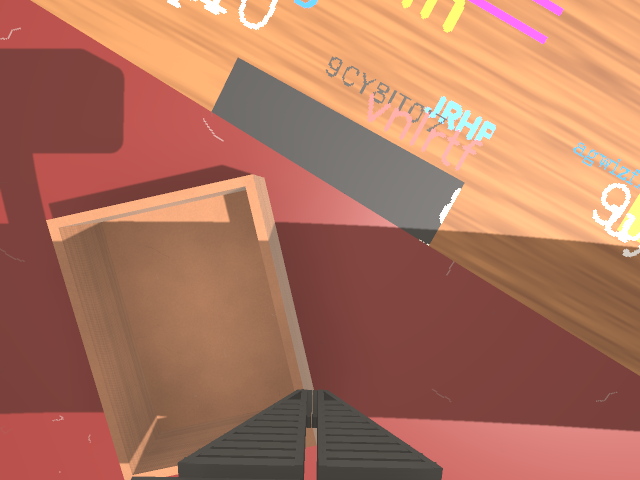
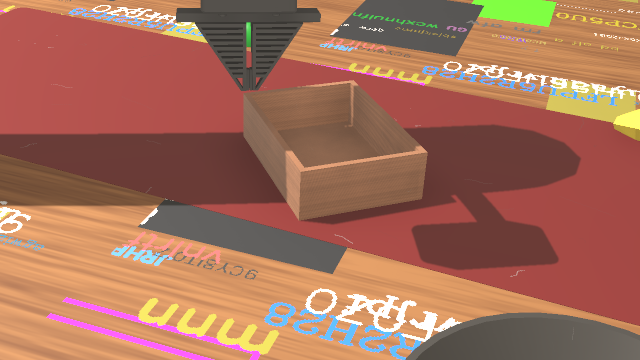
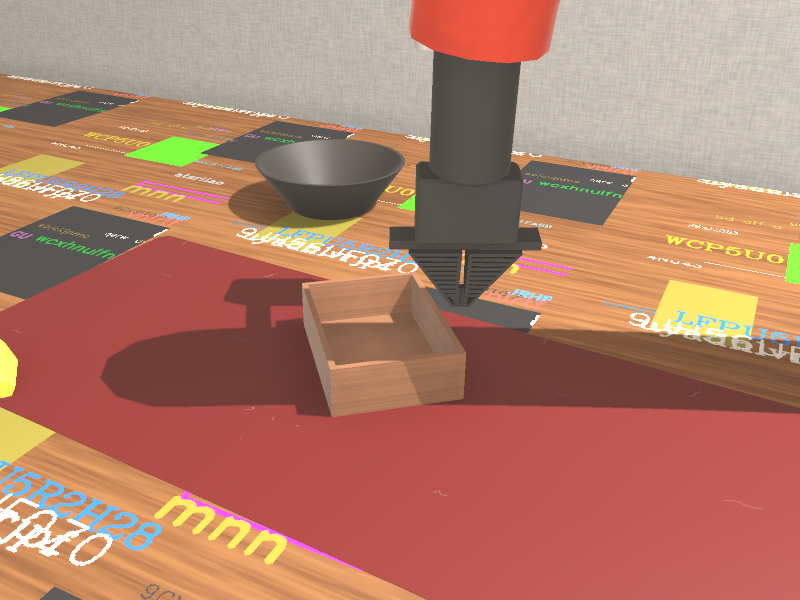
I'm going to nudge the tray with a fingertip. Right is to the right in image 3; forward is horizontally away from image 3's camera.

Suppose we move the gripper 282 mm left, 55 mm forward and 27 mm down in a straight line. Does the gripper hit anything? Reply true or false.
false
